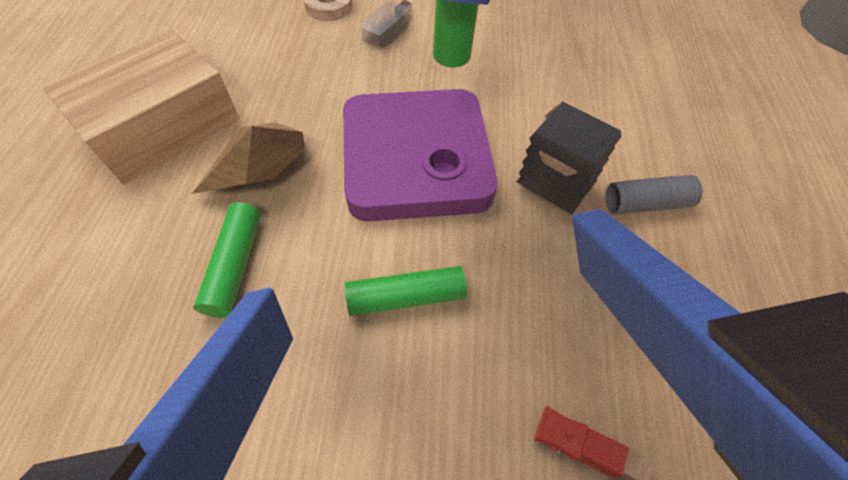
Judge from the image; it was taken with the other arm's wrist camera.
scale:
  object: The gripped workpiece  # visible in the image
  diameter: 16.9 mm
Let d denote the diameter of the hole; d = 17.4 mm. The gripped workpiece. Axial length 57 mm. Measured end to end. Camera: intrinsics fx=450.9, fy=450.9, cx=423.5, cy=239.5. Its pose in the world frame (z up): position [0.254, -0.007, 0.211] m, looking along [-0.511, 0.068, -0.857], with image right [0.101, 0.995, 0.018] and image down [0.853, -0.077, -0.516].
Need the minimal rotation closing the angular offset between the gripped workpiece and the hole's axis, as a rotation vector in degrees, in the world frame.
[1, -3, 0]
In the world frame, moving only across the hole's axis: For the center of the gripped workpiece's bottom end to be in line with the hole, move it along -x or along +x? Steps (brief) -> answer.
Move right ≈ 0.8 mm, along [0.19, 0.98, 0.00]
Move farther from the camera ≈ -1.9 mm, along [-0.98, 0.19, 0.00]
x: 0.8 × 0.19 + -1.9 × -0.98 = 2.0 mm
Final answer: +x
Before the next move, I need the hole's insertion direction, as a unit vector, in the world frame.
[0.00, 0.00, -1.00]
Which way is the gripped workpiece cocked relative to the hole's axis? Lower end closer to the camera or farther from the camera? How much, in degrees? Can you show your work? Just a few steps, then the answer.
If it were straight, the gripped workpiece would be seen about 54° from end-on
It's seen about 51° from end-on
Its rear end leans 54 - 51 = 3° closer to the camera, so its lower end points farther from the camera
Final answer: Farther, 3°
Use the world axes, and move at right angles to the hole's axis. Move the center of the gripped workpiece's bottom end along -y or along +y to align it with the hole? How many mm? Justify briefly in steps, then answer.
Move right ≈ 0.8 mm, along [0.19, 0.98, 0.00]
Move farther from the camera ≈ -1.9 mm, along [-0.98, 0.19, 0.00]
y: 0.8 × 0.98 + -1.9 × 0.19 = 0.4 mm
Final answer: +y, 0.4 mm
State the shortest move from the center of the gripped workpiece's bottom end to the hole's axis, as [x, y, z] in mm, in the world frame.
[2.0, 0.4, 0.0]
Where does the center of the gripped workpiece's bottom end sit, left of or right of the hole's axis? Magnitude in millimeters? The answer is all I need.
Left, 0.8 mm
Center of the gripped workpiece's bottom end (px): [451, 54]
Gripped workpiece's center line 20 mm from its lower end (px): [456, 12]
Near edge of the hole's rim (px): [443, 172]
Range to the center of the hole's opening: 25.8 cm
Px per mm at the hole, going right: 1.8
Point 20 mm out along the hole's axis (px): [446, 135]
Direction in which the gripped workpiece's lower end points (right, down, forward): [-0.03, 0.47, 0.88]
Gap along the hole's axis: 67.3 mm
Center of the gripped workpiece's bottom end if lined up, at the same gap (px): [453, 57]
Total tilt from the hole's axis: 3°
